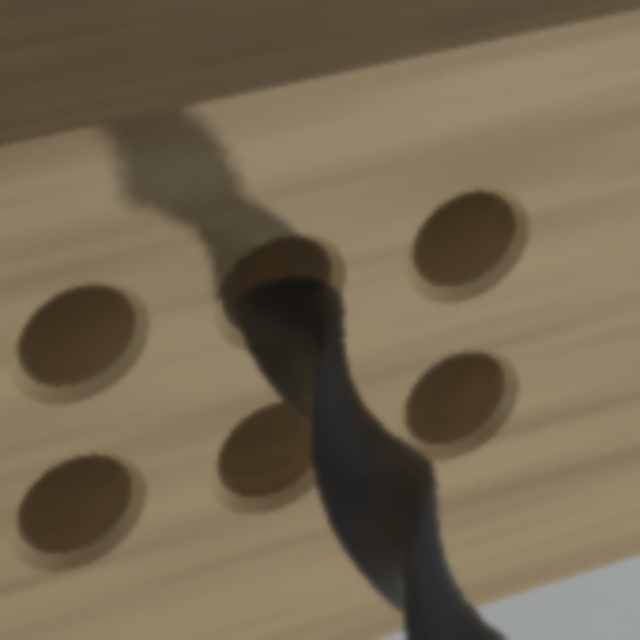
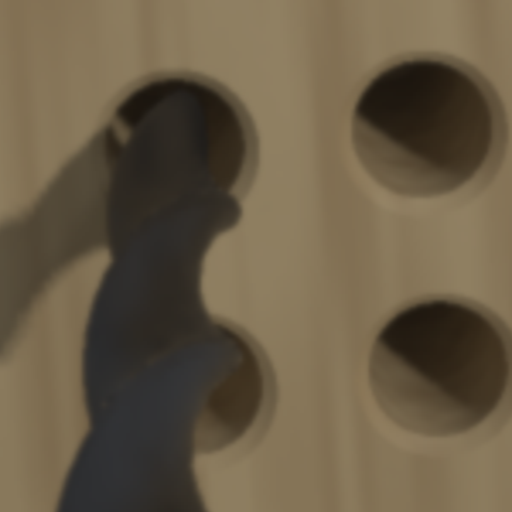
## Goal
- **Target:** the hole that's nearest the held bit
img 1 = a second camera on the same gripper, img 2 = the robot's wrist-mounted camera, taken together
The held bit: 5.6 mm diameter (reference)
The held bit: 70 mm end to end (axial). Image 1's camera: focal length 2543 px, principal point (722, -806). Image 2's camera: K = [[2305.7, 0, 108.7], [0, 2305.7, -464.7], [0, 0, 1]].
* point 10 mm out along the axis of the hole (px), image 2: (182, 237)
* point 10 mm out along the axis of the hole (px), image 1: (337, 419)
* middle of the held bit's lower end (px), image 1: (283, 297)
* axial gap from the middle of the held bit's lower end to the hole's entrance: 0.2 mm
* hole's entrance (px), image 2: (175, 152)
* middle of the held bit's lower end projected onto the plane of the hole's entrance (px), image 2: (179, 150)
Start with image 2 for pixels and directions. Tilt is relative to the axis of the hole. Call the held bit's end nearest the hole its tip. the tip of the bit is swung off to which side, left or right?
right
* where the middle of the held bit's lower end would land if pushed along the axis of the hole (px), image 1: (282, 295)
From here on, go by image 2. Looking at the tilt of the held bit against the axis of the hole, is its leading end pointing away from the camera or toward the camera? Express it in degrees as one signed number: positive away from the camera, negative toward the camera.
0.5
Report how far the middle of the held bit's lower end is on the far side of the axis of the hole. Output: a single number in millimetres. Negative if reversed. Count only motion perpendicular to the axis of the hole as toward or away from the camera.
-0.1
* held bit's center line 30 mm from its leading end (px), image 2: (152, 476)
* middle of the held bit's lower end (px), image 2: (179, 151)
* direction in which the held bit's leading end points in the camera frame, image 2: [0.06, -0.07, 1.00]
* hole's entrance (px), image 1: (280, 292)
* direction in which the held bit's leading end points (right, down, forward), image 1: [-0.45, -0.22, 0.86]
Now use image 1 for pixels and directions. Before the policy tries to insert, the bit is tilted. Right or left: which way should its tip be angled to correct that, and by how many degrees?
Right, 1.6 degrees
